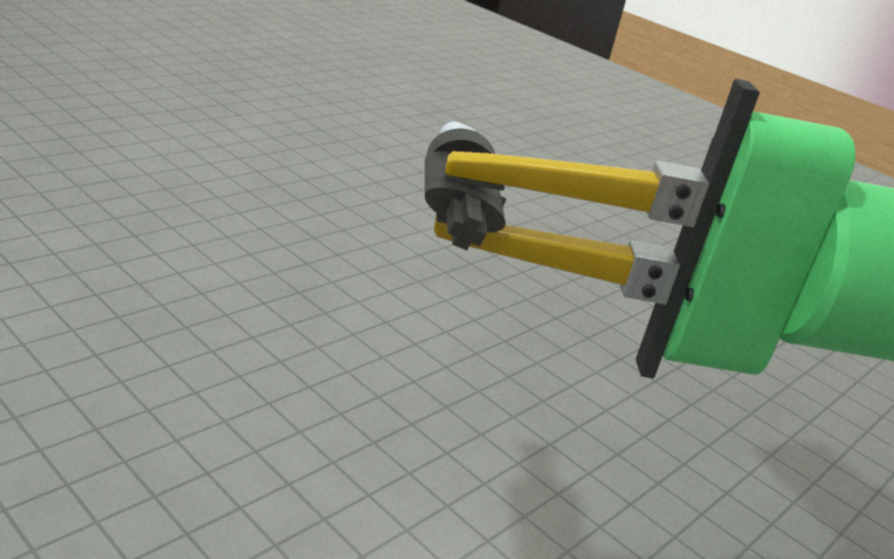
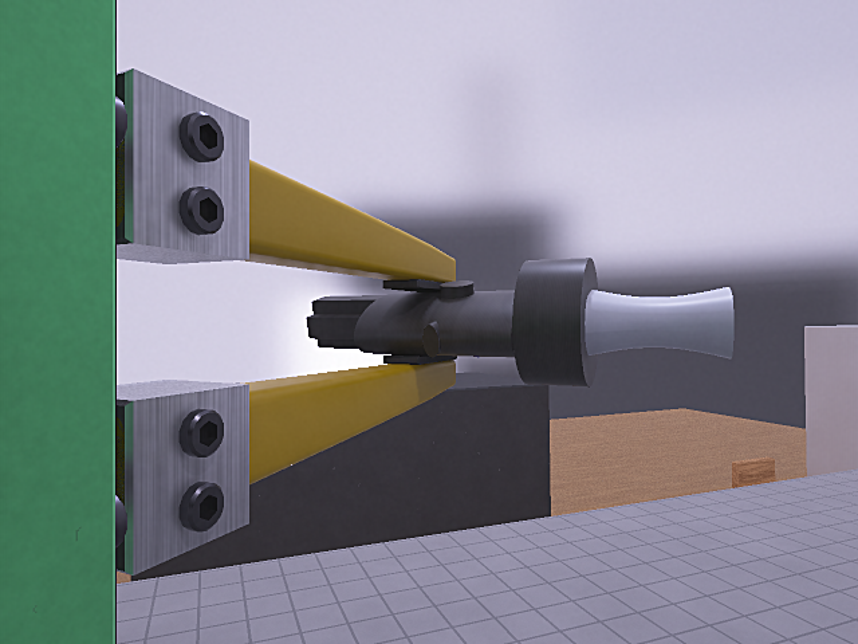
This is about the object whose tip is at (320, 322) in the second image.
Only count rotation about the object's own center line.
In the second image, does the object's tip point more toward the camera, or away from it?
Away

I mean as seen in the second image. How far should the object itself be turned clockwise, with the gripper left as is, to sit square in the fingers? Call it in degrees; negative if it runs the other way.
14

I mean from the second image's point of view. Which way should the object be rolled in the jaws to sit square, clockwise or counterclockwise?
Clockwise

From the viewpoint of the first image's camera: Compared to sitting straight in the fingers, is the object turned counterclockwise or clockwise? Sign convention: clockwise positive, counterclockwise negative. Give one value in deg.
14
